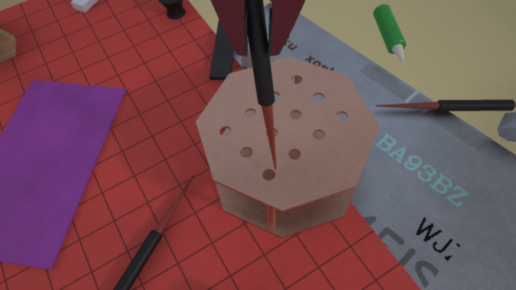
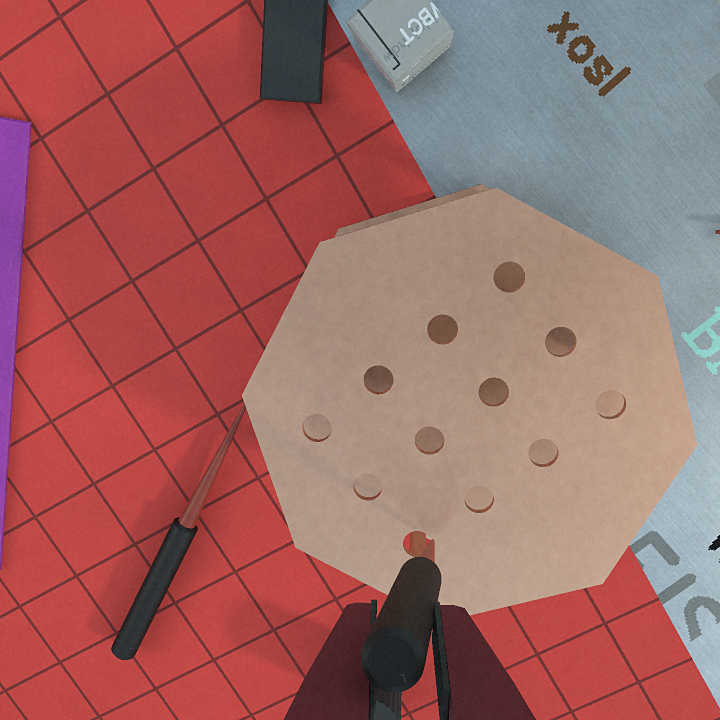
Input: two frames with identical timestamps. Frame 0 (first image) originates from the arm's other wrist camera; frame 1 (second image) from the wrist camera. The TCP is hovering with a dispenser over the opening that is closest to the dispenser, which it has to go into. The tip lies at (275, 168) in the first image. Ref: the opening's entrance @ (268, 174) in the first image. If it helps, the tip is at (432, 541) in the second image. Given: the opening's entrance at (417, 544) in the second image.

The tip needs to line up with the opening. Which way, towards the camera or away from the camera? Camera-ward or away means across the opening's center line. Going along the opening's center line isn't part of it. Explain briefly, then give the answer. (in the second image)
The second image: tip at (432, 541), opening at (417, 544)
The first image: tip at (275, 168), opening at (268, 174)
Let g be the gap along the axis, d the offset away from the second image's camera, and s the offset to the right in the second image
s ≈ 4.0 mm
In the second image it looks -0.8 mm out along the axis: 0.44 g + 0.9 d - 0.02 s = -0.8
In the first image it looks 3.2 mm out along the axis: 0.45 g - 0.89 d + 0.01 s = 3.2
Solving: g = 2.8 mm, d = -2.2 mm
So: away

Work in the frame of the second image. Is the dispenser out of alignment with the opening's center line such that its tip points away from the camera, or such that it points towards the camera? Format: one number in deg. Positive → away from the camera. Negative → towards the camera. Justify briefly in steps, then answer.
Tip at (432, 541)
50 mm back along its center line: (419, 581)
If it were straight, that would be at (436, 656)
The difference has a component of 68.7 px towards the camera
At about 4.57 px/mm, that's 68.7 / 4.57 = 15.0 mm
Its rear end leans asin(15.0 / 50) = 17° that way, so its tip points away from the camera
So: +17

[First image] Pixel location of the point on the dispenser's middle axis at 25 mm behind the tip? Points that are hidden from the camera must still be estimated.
(271, 135)

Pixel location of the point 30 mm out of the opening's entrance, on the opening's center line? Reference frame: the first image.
(267, 148)

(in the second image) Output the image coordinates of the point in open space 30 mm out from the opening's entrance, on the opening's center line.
(416, 604)

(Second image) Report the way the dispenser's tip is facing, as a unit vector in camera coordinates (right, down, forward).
[0.14, 0.07, 0.99]

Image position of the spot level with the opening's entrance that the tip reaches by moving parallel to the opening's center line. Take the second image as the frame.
(432, 536)

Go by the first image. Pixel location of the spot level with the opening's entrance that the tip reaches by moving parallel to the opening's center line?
(275, 170)
